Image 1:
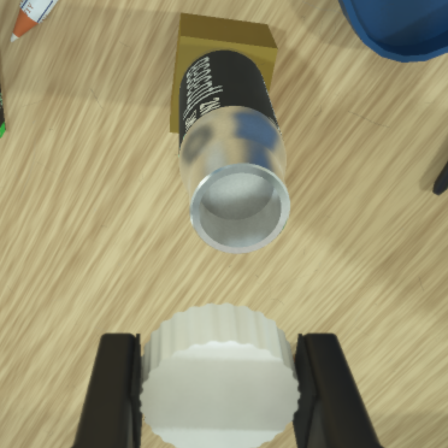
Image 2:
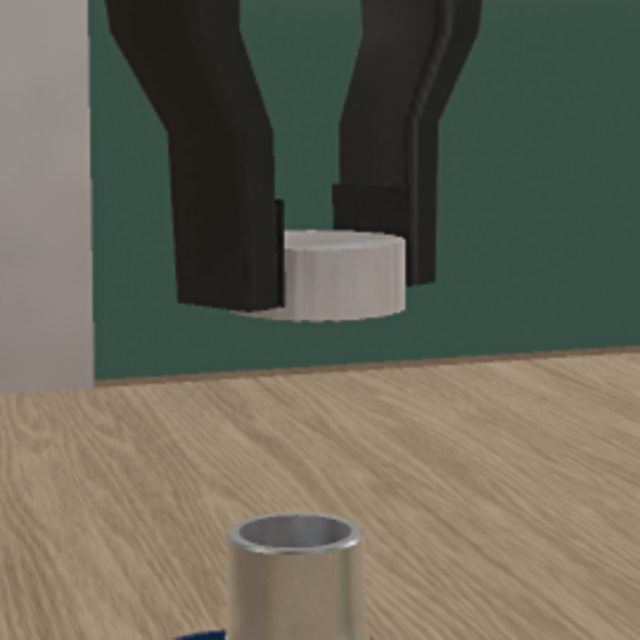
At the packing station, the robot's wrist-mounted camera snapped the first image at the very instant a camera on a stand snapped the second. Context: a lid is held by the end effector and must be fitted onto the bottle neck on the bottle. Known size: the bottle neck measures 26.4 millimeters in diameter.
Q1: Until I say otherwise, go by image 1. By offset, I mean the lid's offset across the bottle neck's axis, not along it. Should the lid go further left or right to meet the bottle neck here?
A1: right
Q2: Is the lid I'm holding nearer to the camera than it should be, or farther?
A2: It's farther than it should be.
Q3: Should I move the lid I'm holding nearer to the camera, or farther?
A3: I should move it nearer.
